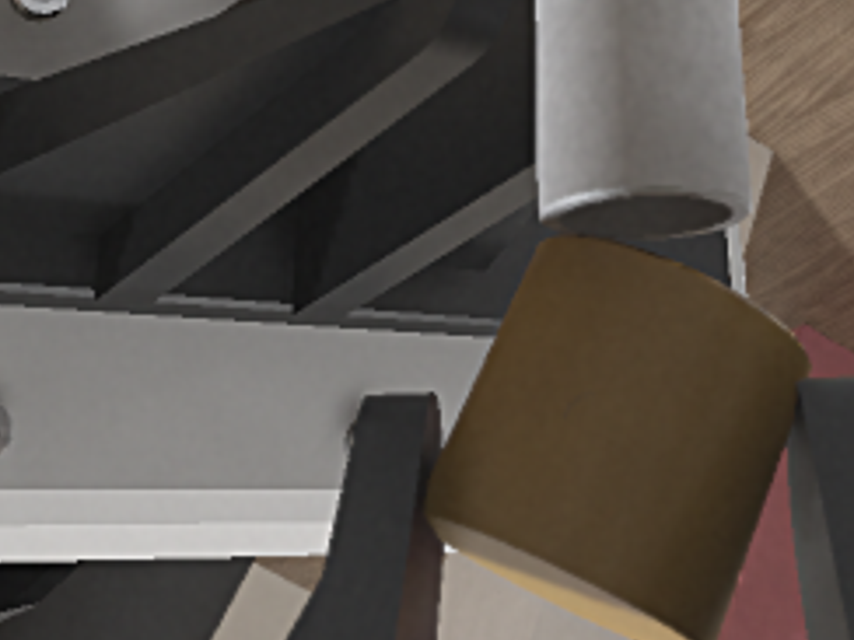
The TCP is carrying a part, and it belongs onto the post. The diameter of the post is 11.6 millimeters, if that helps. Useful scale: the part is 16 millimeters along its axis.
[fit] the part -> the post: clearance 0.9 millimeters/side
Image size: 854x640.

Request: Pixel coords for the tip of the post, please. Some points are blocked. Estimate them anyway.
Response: (646, 217)
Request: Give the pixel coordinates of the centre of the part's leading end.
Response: (672, 306)
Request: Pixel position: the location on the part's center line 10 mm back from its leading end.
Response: (601, 481)
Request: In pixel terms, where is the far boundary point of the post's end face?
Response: (647, 240)
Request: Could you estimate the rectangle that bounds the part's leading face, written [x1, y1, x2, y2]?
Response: [539, 231, 813, 376]
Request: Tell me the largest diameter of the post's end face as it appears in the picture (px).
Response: 214
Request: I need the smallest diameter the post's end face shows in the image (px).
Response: 50
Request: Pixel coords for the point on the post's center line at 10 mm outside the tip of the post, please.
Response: (654, 414)
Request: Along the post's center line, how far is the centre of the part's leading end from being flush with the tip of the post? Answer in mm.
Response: 3.7 mm
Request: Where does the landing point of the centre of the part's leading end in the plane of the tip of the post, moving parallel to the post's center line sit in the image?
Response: (669, 240)
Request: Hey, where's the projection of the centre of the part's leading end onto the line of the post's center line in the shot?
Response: (649, 287)
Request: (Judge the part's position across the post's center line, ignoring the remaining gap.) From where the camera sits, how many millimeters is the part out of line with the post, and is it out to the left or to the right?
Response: 1.2 mm, to the right
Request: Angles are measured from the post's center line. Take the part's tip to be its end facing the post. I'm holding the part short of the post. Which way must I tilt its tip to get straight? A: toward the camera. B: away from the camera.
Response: A
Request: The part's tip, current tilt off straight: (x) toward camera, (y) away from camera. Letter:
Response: y
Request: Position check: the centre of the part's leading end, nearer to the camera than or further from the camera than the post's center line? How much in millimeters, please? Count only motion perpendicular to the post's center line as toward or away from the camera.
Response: 6.0 mm further
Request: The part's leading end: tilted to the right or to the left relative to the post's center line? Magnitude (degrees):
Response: 25° right
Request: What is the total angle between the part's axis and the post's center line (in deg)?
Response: 26
